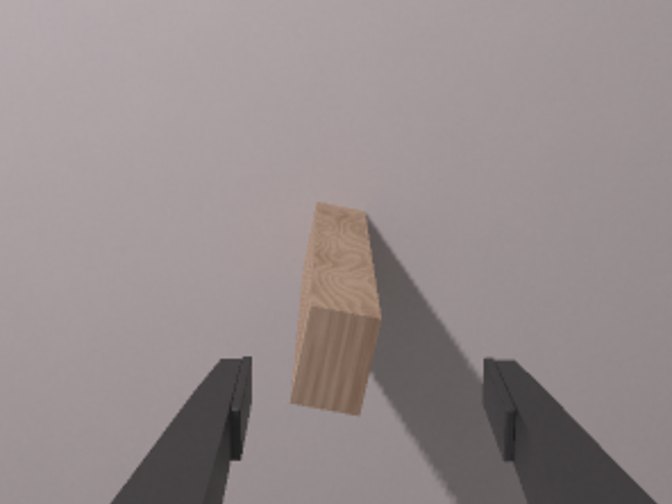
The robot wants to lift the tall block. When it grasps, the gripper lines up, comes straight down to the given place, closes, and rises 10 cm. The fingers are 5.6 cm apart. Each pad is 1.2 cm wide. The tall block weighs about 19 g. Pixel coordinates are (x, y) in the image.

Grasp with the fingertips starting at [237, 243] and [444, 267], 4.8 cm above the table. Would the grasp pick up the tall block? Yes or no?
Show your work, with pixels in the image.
Way in: clear.
The fingers overlap it by 3.1 cm from their tips.
Width at the pads: 1.6 cm
Once gripped, the pads press on it head-on.
Weight: about 19 g
Center of mass: [334, 289], 1.1 cm horizontally from the middle of where it's gripped
The pads can hold that.
Answer: Yes
